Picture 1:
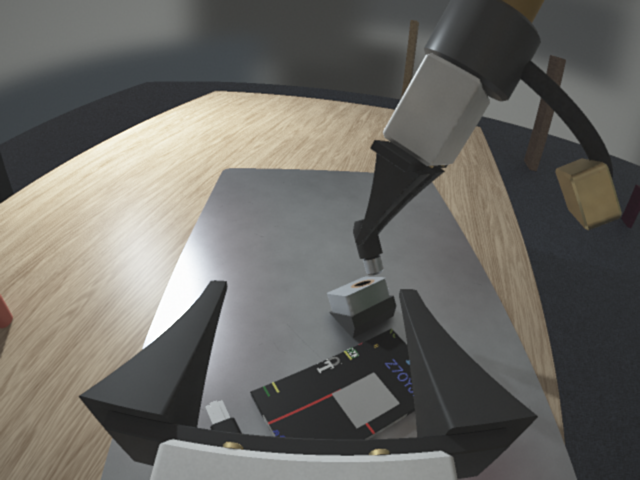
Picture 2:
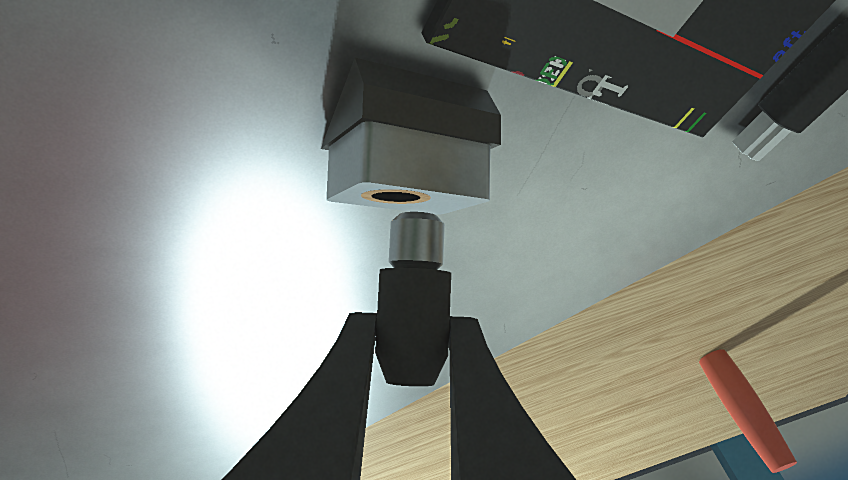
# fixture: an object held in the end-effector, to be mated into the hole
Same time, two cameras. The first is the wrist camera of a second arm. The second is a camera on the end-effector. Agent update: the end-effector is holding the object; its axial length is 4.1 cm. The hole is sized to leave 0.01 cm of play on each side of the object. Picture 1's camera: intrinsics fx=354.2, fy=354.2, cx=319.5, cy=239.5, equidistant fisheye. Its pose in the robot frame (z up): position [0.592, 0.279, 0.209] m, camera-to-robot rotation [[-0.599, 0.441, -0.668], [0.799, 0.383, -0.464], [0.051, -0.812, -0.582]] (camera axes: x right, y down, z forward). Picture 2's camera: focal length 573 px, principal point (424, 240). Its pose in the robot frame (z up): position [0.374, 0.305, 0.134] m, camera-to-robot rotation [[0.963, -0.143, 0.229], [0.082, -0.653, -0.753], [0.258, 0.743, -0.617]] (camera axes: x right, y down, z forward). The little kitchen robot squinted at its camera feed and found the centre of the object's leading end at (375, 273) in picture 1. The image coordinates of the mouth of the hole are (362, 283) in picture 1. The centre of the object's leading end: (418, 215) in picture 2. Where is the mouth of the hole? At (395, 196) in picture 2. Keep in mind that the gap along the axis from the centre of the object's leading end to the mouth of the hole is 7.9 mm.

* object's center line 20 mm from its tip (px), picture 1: (369, 247)
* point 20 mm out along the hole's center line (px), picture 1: (355, 259)
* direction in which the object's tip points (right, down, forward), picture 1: [0.26, 0.96, 0.08]
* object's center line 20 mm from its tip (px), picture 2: (414, 296)
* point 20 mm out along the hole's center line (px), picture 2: (393, 268)
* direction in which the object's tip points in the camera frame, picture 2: [0.04, -0.99, 0.14]
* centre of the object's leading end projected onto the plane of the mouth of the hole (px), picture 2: (418, 184)
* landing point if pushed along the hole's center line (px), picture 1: (378, 283)

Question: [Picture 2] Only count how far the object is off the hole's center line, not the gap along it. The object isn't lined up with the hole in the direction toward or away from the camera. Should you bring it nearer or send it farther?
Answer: Farther

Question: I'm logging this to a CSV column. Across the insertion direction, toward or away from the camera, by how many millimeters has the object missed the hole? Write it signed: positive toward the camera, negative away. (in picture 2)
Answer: 17

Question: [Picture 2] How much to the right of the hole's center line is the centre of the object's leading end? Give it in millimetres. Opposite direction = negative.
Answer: 6

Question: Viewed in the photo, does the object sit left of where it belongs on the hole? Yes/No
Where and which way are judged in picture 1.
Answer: No

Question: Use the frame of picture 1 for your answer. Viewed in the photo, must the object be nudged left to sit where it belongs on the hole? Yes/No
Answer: Yes
